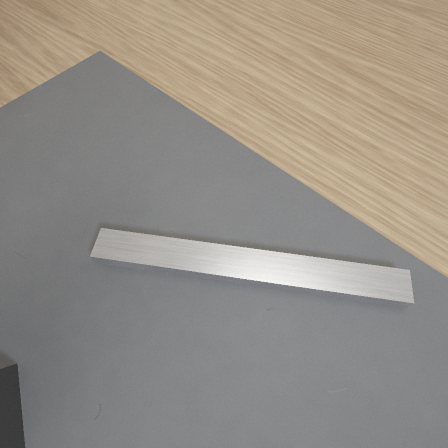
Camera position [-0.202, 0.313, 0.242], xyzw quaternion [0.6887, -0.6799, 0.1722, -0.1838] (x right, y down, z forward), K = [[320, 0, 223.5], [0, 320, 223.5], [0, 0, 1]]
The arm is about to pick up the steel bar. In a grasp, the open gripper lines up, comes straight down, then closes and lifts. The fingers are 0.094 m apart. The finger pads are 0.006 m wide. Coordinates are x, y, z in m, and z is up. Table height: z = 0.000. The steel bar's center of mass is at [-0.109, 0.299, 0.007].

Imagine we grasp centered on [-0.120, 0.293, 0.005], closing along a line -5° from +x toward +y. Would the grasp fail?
No
